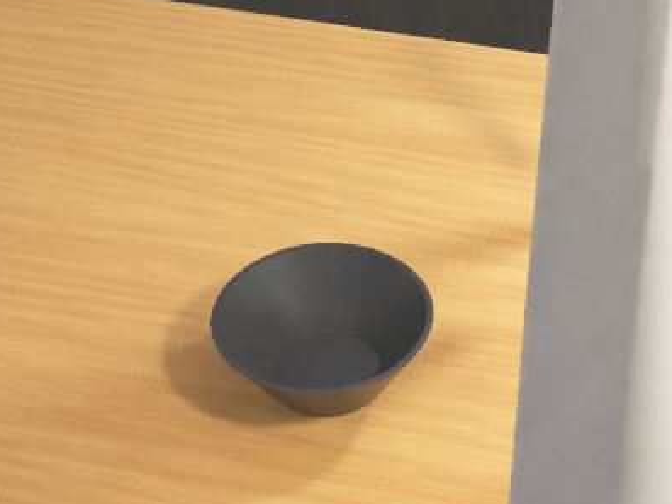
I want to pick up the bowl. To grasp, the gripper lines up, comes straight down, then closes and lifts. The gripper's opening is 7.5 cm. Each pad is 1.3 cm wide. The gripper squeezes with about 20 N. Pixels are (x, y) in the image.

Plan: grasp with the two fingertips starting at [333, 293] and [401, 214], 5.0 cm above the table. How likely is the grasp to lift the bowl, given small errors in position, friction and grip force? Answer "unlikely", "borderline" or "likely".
unlikely
